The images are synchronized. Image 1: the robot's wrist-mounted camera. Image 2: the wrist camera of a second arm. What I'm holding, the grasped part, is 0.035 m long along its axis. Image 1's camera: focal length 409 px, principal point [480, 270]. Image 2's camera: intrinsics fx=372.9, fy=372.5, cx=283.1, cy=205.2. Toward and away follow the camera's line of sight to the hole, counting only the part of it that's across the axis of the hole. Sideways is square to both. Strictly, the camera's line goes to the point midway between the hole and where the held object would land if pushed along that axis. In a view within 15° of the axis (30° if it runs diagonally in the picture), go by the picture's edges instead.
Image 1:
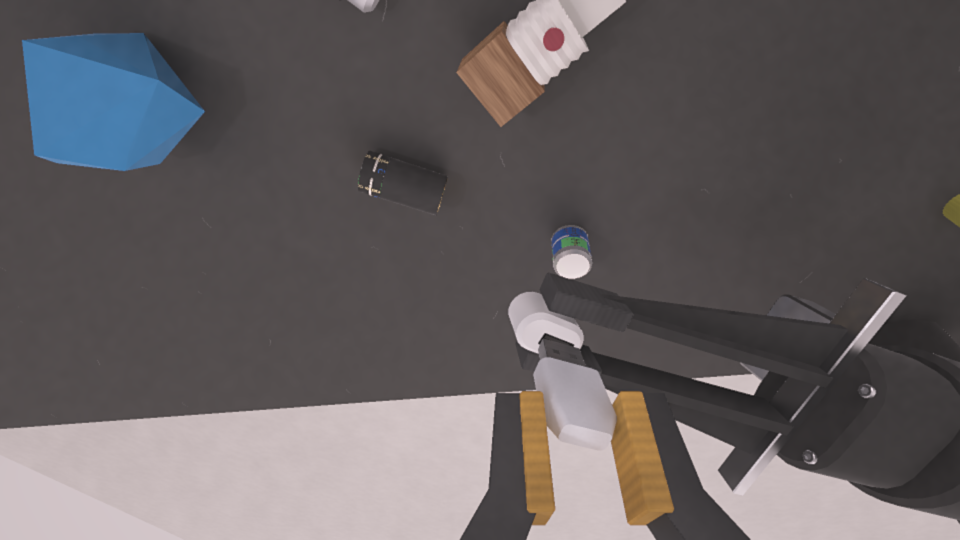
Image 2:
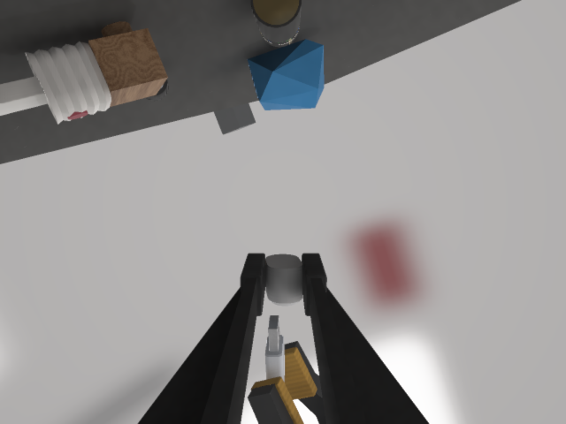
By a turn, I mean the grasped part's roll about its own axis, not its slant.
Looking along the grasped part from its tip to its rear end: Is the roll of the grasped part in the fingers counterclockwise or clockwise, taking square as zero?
Counterclockwise
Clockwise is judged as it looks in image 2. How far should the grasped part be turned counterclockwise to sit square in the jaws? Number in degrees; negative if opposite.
-17
